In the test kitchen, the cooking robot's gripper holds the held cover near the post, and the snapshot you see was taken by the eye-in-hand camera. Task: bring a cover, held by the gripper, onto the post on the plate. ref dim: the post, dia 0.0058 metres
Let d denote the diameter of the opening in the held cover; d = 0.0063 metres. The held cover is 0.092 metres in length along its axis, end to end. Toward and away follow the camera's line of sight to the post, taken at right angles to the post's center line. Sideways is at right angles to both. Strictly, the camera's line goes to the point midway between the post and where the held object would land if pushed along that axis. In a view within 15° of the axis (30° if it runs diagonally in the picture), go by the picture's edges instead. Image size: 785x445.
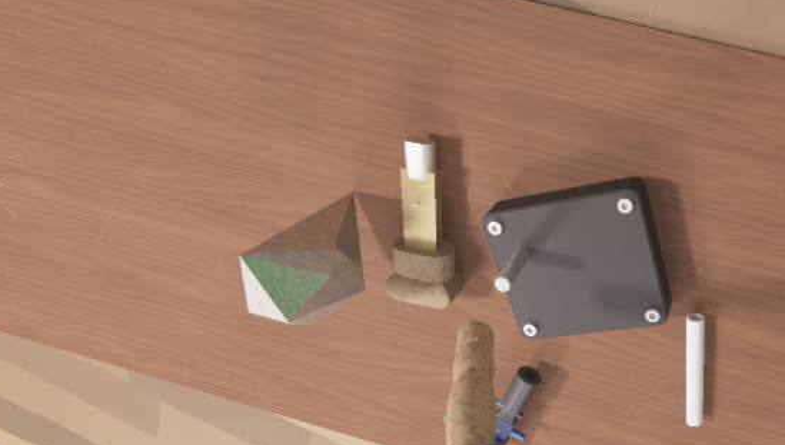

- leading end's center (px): [475, 336]
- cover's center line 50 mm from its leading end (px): [471, 419]
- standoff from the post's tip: 15.8 mm
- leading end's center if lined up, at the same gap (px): [486, 307]
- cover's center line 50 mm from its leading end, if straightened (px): [410, 431]
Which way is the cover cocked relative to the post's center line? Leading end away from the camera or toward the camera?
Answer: away
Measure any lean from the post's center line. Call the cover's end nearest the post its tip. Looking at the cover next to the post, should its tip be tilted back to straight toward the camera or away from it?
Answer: Its tip should be tilted back toward the camera.
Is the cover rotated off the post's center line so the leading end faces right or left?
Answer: left
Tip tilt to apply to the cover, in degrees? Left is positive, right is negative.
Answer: -13°
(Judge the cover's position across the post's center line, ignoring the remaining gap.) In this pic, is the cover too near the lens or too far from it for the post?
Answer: Too far
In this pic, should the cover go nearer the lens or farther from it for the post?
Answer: Nearer
